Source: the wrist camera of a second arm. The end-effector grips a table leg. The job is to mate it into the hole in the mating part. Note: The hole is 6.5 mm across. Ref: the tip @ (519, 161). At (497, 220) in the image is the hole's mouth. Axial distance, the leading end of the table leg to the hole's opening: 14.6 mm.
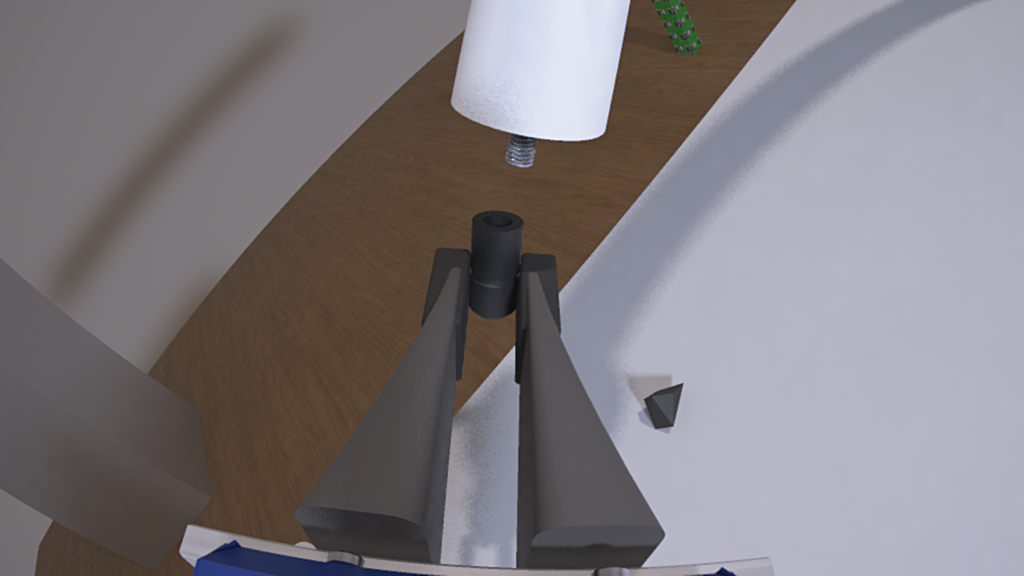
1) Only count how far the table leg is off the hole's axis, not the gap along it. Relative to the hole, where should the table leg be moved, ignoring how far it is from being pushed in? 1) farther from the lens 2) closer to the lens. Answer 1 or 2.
1

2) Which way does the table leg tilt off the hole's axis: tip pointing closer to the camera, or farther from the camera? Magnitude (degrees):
4 degrees farther

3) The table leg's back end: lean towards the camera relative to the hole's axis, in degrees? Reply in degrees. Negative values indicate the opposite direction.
4

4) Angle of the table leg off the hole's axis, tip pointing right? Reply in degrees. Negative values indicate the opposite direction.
-6

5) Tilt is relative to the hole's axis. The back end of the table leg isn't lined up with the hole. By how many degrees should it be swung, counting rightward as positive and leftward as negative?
-6°

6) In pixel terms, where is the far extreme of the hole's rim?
(498, 214)

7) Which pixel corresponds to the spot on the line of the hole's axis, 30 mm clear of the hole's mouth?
(507, 87)

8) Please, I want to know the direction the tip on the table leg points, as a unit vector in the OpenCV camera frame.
[-0.17, 0.80, 0.57]

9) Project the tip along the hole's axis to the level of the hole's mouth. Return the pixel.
(514, 224)

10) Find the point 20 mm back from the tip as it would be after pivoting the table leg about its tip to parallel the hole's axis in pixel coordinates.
(526, 67)
